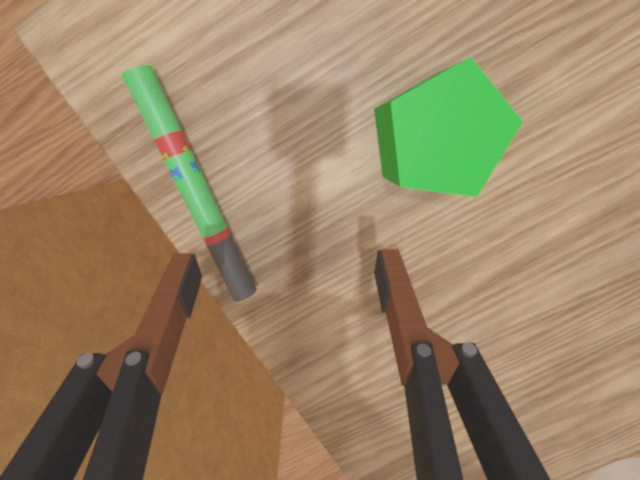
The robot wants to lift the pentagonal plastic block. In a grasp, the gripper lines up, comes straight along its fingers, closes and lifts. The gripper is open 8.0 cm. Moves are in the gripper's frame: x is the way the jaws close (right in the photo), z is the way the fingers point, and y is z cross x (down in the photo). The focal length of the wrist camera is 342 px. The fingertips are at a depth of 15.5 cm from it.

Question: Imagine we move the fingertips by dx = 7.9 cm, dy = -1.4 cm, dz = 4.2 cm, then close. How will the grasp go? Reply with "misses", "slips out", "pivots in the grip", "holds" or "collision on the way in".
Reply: holds
